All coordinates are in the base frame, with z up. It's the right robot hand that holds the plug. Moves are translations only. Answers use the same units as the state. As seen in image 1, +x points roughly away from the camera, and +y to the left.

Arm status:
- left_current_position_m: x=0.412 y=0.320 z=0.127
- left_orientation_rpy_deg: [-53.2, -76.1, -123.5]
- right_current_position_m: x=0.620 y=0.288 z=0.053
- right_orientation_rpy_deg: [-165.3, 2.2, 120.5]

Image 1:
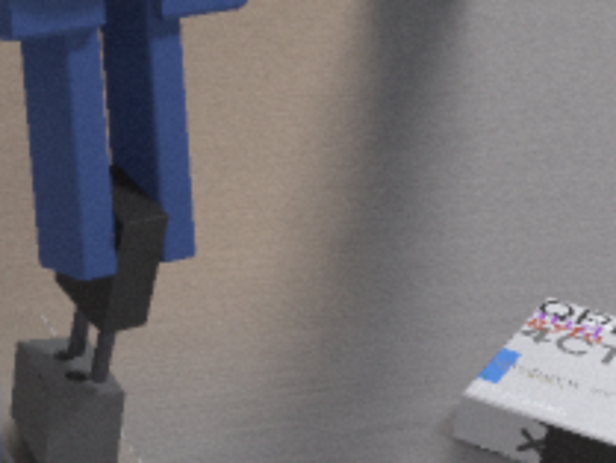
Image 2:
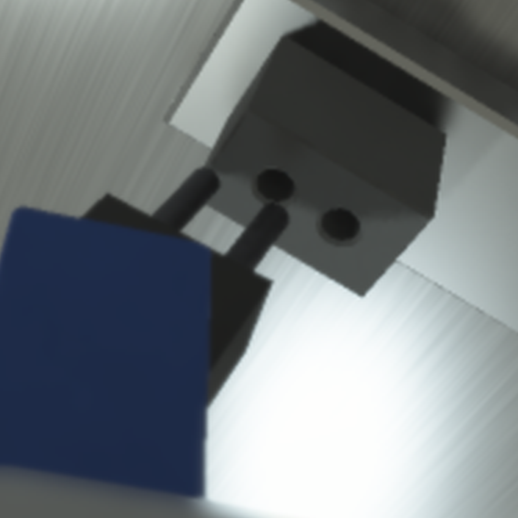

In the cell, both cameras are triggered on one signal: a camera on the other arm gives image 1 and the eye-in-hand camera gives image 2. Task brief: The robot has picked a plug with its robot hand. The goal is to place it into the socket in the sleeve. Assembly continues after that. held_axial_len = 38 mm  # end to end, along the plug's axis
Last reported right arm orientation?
[-165.3, 2.2, 120.5]
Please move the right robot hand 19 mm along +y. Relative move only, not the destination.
x=0.000 y=0.019 z=0.000
